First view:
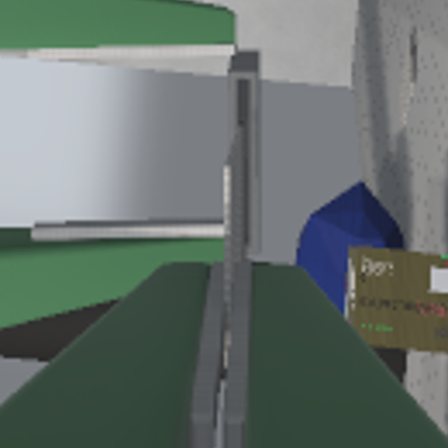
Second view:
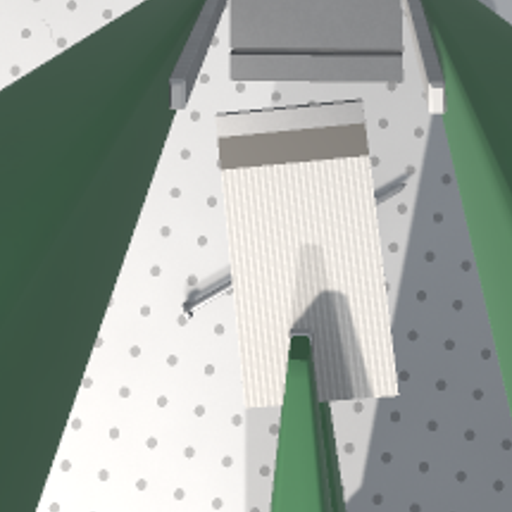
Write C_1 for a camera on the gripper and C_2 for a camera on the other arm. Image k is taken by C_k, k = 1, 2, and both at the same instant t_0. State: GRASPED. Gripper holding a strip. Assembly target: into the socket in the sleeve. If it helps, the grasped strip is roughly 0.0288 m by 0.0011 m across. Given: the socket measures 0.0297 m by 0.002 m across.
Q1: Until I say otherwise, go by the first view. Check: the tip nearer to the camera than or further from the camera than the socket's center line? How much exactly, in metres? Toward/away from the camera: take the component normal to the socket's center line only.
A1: further, 0.005 m

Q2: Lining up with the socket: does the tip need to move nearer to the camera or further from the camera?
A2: nearer

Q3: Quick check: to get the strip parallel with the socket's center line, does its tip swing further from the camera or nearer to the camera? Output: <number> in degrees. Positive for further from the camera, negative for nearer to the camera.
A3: -6
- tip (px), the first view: [243, 202]
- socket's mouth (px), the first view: [244, 162]
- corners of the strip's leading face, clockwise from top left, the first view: [239, 118], [246, 118], [247, 286], [240, 286]
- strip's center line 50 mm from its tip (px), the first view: [228, 281]
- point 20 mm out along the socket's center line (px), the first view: [241, 196]
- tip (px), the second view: [288, 107]
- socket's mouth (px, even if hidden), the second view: [316, 76]
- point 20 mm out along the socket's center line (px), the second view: [317, 184]
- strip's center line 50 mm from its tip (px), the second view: [319, 385]
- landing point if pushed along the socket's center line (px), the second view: [288, 76]
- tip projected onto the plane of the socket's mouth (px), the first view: [244, 192]

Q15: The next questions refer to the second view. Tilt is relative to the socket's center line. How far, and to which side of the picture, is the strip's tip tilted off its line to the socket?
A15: 6° to the left

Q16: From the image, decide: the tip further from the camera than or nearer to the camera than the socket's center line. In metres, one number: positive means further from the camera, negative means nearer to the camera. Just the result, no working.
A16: 0.000
